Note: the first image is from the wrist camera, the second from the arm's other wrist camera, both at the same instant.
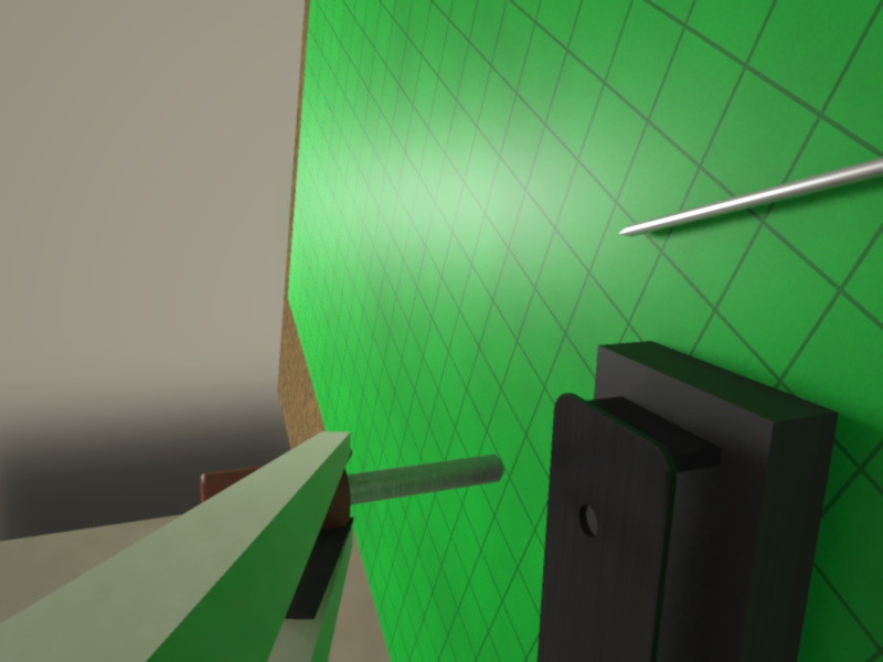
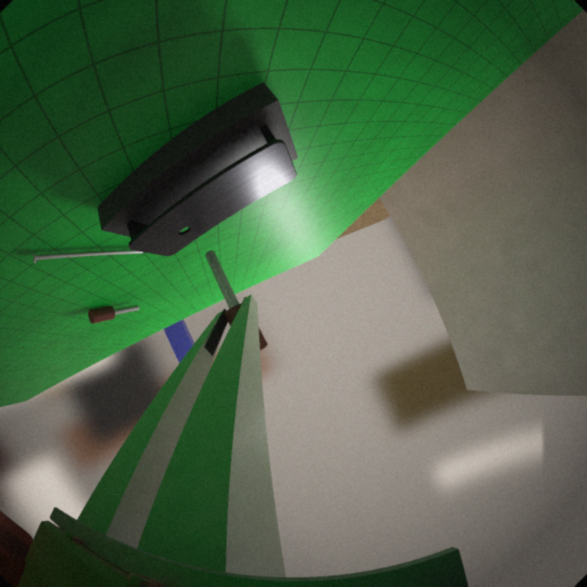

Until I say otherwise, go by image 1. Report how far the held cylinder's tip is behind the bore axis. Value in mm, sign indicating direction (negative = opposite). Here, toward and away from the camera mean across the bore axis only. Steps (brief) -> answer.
Image 1: tip at (500, 467), bore at (588, 521)
Image 2: tip at (209, 252), bore at (184, 231)
Let g be the gap along the axis, d the offset away from image 1's camera, and s the offset downward in image 1
s ≈ -12.4 mm
In image 1 it looks 14.8 mm out along the axis: 0.86 g + 0.51 d + 0.03 s = 14.8
In image 2 it looks 7.9 mm across the axis (right is positive): 0.82 d + 0.57 s = 7.9
Solving: g = 6.8 mm, d = 18.3 mm
Final answer: 18.3
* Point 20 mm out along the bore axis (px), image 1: (486, 540)
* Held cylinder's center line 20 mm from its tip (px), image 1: (405, 481)
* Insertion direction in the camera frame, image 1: [0.92, -0.07, 0.38]
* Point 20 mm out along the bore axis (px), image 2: (200, 269)
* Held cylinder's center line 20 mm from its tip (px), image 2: (224, 285)
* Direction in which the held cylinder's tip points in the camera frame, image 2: [-0.46, -0.89, 0.06]
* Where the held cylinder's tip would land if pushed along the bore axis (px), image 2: (204, 241)
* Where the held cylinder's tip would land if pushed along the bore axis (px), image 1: (529, 462)
